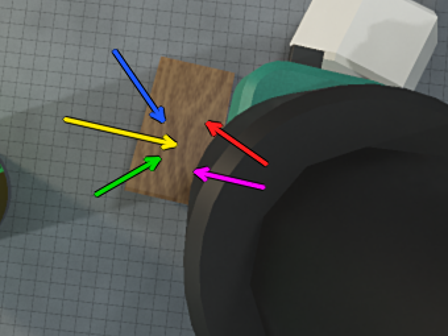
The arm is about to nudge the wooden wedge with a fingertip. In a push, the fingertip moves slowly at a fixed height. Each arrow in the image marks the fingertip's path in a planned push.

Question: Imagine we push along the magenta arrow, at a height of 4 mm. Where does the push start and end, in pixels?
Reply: From (263, 187) to (196, 171)

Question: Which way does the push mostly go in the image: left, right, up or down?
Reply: left

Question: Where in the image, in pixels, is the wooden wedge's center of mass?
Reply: (179, 145)

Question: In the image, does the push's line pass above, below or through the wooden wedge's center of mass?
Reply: Below it

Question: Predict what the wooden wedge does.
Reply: It slides, and turns clockwise by about 10° (seen from above).
